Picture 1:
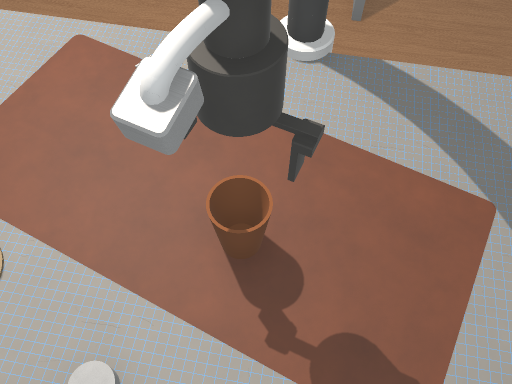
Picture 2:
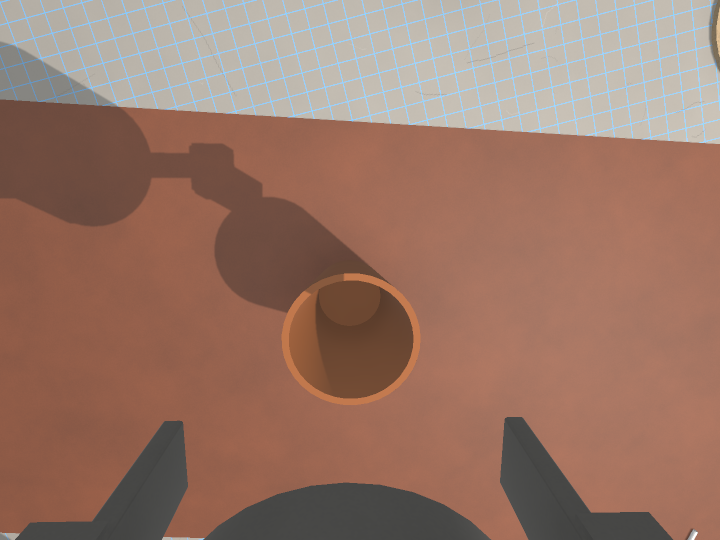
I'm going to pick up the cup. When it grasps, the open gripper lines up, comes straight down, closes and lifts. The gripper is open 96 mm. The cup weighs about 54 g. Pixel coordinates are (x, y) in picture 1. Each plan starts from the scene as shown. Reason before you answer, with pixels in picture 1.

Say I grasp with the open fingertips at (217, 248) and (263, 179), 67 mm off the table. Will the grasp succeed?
Way in: clear.
The fingers overlap it by 22 mm from their tips.
Width at the pads: 67 mm
Once gripped, the pads press on it head-on.
Weight: about 54 g
Center of mass: (240, 223), 3 mm horizontally from the middle of where it's gripped
The pads can hold that.
Answer: Yes.

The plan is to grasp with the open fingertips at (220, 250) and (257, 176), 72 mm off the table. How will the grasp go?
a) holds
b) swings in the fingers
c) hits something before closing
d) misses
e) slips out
Way in: clear.
The fingers overlap it by 17 mm from their tips.
Width at the pads: 67 mm
Once gripped, the pads press on it head-on.
Weight: about 54 g
Center of mass: (240, 223), 3 mm horizontally from the middle of where it's gripped
The pads can hold that.
Answer: a
